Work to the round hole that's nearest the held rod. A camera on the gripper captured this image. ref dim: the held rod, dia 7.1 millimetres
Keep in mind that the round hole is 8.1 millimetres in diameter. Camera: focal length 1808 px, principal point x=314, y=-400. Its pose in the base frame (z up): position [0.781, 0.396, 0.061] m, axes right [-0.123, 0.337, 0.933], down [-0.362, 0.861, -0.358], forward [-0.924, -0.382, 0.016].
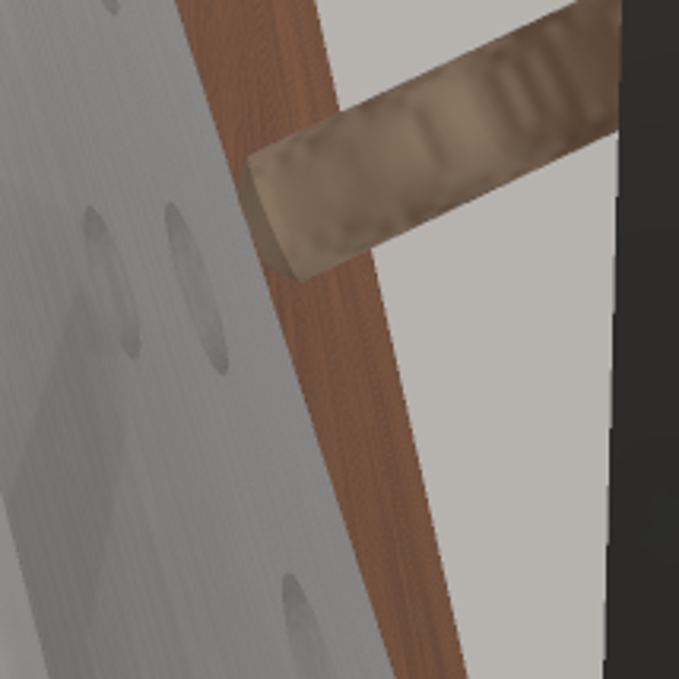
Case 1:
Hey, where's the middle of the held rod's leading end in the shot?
x=253, y=228
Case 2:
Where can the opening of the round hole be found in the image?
x=112, y=281
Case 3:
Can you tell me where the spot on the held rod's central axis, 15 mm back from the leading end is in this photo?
x=506, y=108
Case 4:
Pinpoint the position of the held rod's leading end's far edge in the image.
x=258, y=226
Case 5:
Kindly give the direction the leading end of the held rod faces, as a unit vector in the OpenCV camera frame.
[-0.91, 0.41, -0.06]
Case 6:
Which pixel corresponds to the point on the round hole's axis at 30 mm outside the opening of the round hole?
x=637, y=77
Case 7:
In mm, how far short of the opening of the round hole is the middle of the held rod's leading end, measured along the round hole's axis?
7.9 mm
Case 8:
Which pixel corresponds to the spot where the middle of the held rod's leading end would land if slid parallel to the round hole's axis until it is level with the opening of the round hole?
x=115, y=282
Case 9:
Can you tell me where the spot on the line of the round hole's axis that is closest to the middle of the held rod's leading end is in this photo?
x=251, y=227
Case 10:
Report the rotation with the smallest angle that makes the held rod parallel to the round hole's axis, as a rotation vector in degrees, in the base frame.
[-4, 1, 0]
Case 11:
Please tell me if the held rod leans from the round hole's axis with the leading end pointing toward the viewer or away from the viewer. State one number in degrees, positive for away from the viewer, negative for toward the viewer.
-1
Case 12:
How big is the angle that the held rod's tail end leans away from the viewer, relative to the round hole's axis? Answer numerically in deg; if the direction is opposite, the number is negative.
1
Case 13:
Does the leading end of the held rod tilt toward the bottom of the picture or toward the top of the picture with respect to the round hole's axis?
Down
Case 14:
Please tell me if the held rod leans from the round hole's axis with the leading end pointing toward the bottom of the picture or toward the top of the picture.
Down
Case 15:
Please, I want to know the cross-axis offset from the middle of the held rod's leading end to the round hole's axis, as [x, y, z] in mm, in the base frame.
[0.7, 0.0, 0.0]
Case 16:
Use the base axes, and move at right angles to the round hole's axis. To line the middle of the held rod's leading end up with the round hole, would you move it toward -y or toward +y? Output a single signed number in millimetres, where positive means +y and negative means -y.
0.0
